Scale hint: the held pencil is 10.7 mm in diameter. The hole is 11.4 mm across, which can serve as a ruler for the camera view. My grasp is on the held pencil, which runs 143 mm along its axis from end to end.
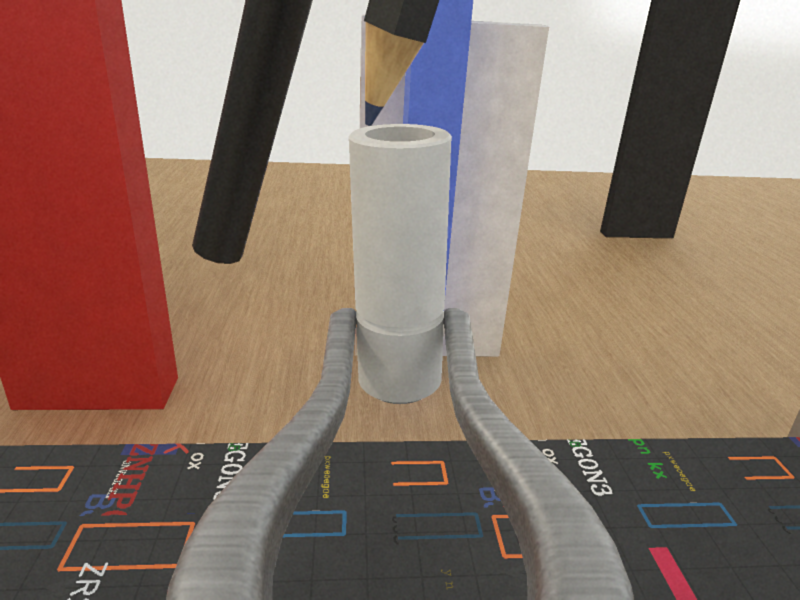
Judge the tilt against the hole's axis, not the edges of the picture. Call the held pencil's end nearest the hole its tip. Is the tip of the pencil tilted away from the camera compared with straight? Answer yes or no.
yes
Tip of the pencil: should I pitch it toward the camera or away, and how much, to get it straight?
Toward, 6°
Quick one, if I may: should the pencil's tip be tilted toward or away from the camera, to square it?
Toward
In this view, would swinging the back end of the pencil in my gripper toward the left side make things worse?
No
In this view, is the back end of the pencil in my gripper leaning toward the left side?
No
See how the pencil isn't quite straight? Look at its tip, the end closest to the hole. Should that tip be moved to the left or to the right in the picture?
Right
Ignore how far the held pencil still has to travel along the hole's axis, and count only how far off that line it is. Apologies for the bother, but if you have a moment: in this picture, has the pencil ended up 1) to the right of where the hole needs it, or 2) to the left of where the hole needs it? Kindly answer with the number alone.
2
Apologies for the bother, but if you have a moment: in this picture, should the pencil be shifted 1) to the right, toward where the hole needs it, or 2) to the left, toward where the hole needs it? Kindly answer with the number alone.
1
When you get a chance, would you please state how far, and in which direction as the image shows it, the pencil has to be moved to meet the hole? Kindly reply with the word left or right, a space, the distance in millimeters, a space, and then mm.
right 5.1 mm
